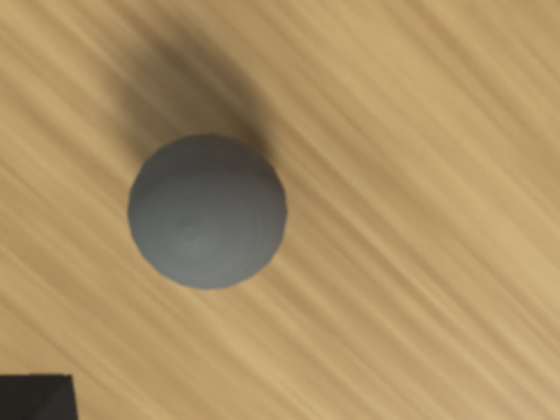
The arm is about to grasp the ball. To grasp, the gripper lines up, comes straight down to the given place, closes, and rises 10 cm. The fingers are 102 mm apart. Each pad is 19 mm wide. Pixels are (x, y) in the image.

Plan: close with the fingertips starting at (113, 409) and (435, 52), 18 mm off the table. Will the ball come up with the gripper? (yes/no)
yes
